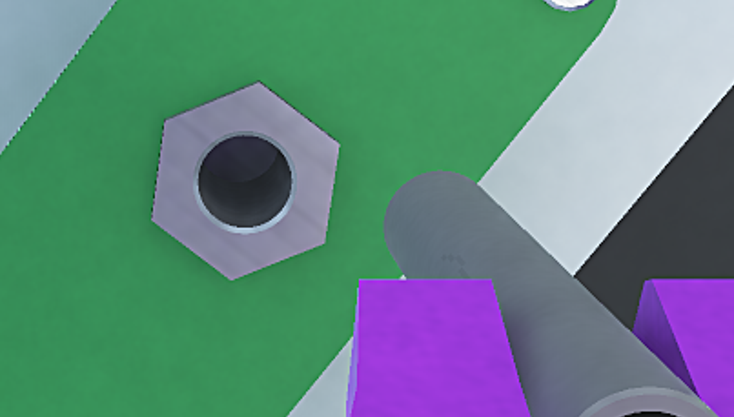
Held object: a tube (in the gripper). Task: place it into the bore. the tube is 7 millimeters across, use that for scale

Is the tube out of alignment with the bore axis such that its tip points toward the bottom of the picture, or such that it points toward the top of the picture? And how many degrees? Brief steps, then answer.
Tip at x=439, y=225
30 mm back along its center line: x=548, y=359
If it were straight, that would be at x=528, y=348
The difference has a component of 10.5 px toward the bottom of the picture
At about 21.03 px/mm, that's 10.5 / 21.03 = 0.5 mm
Its rear end leans asin(0.5 / 30) = 1° that way, so its tip points toward the top of the picture
Final answer: Up, 1°
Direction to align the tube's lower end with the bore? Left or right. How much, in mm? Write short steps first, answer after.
Tip at x=439, y=225, bore at x=245, y=182
Gap along the axis ≈ 41.4 mm
Pushed straight in, it lands at x=373, y=134
Its miss has a component of 127.9 px right
Scale that way ≈ 11.59 px/mm
Offset = 127.9 / 11.59 = 11.0 mm
Final answer: Left, 11.0 mm
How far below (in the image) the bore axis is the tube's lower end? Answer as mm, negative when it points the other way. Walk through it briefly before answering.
Tip at x=439, y=225, bore at x=245, y=182
Gap along the axis ≈ 41.4 mm
Pushed straight in, it lands at x=373, y=134
Its miss has a component of 48.4 px toward the top of the picture
Scale that way ≈ 11.43 px/mm
Offset = 48.4 / 11.43 = 4.2 mm
Final answer: -4.2
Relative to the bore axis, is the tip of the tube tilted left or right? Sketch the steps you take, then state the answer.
Tip at x=439, y=225
30 mm back along its center line: x=548, y=359
If it were straight, that would be at x=528, y=348
The difference has a component of 20.7 px right
At about 21.84 px/mm, that's 20.7 / 21.84 = 0.9 mm
Its rear end leans asin(0.9 / 30) = 2° that way, so its tip points left
Final answer: Left
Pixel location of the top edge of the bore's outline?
x=245, y=135
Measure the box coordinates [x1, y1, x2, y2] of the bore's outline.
[197, 135, 292, 228]
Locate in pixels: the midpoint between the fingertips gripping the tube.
x=555, y=330
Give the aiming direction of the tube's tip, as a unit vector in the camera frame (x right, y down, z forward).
[0.00, -0.20, 0.98]
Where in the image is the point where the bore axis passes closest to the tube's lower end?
x=262, y=290
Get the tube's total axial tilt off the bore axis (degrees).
2°
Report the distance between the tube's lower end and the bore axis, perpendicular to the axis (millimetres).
11.8 mm
